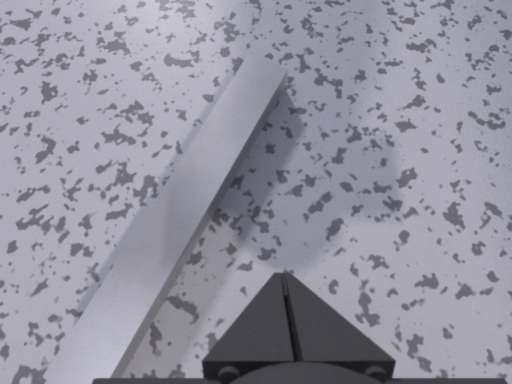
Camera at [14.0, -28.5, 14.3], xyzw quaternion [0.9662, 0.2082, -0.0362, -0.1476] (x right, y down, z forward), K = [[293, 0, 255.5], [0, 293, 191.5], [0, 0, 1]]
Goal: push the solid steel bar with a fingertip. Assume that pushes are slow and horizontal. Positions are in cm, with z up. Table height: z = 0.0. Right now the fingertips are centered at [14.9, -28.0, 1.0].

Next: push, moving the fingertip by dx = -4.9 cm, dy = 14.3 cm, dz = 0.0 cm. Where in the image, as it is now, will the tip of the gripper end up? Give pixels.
[299, 14]

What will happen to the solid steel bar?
It slides along with almost no turn.
